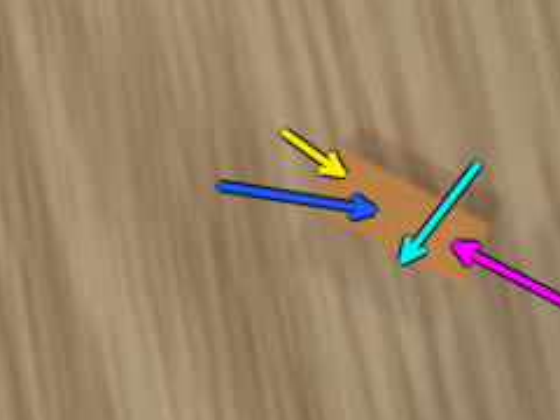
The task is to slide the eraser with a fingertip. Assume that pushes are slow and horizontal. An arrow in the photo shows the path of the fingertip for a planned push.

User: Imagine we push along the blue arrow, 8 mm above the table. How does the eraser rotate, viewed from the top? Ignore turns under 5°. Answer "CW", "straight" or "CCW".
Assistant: straight
